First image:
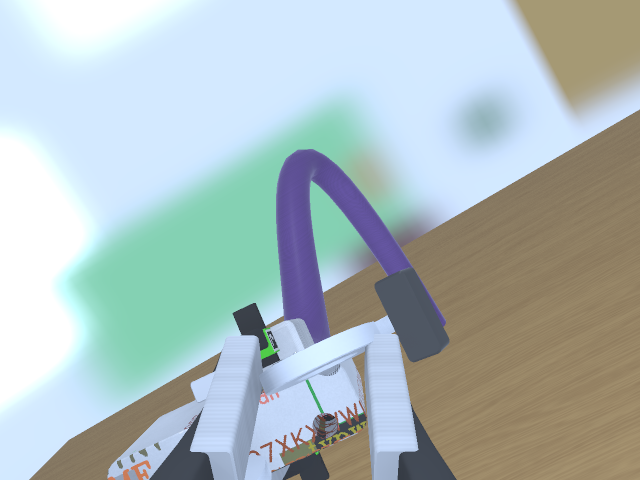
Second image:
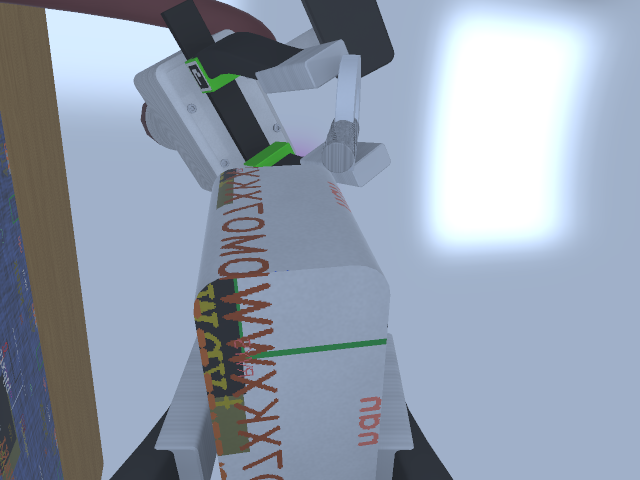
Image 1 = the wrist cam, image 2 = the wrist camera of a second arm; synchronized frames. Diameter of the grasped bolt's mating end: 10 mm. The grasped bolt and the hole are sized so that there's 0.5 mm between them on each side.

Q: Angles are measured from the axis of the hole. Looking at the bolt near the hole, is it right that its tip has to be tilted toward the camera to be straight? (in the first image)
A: Yes
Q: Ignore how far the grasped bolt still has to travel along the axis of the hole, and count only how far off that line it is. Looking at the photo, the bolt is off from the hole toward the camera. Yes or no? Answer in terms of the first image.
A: Yes
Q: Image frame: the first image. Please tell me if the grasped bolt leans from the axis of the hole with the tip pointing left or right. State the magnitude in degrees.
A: Right, 3.0°
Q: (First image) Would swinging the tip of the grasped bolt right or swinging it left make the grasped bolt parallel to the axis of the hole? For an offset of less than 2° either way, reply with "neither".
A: Left
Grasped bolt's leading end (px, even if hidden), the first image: (328, 363)
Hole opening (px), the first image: (325, 425)
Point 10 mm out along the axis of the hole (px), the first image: (324, 435)
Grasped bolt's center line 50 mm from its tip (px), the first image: (319, 357)
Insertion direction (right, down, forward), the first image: [0.03, 0.00, 1.00]
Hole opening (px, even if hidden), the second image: (250, 229)
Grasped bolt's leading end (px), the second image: (337, 158)
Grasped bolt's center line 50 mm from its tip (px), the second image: (351, 105)
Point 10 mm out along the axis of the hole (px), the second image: (249, 214)
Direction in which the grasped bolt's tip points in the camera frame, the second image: [-0.13, 0.56, -0.82]
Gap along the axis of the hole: 13.2 mm
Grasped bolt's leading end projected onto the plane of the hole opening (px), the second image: (346, 173)
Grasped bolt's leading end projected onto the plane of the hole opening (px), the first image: (329, 354)
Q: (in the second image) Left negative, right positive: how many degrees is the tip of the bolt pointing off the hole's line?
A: -17.4°
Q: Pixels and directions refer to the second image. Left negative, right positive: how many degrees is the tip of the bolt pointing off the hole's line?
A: -17.4°
